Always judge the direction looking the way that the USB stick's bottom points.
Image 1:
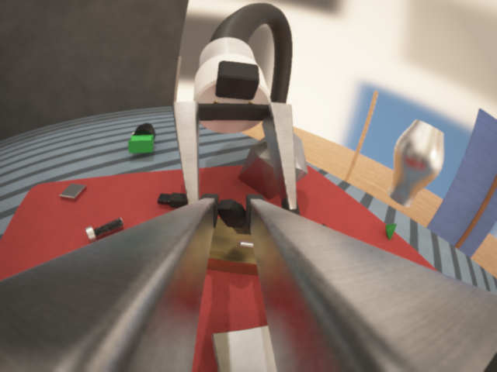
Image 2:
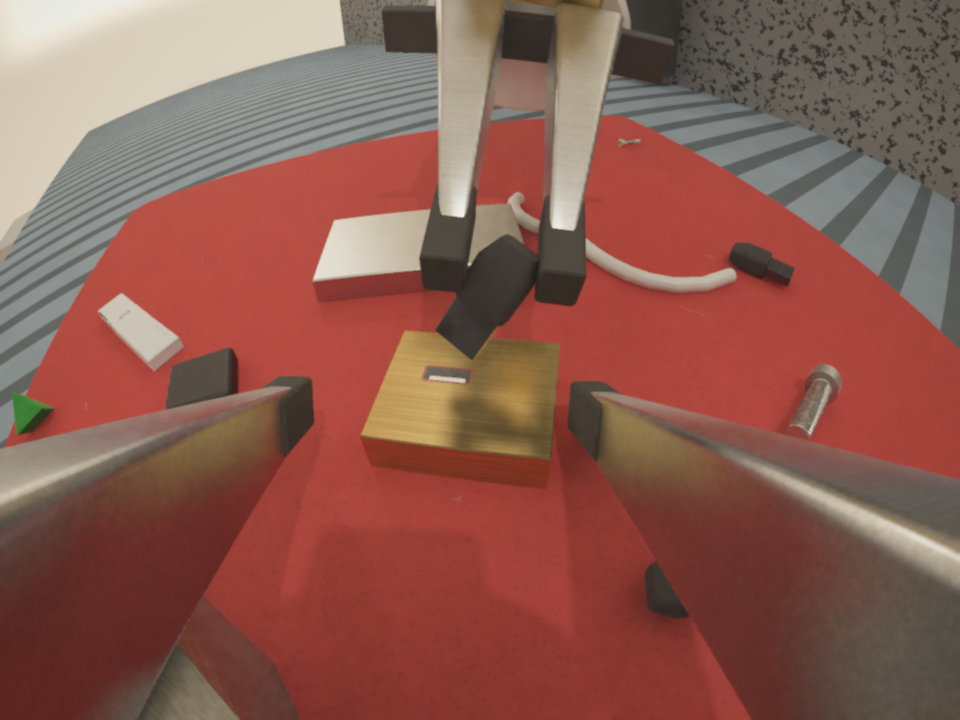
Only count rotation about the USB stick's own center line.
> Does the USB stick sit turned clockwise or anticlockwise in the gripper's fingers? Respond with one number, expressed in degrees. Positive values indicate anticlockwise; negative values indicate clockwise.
-20
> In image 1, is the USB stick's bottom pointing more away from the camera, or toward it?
away
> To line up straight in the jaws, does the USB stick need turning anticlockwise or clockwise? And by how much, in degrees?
anticlockwise, 20°
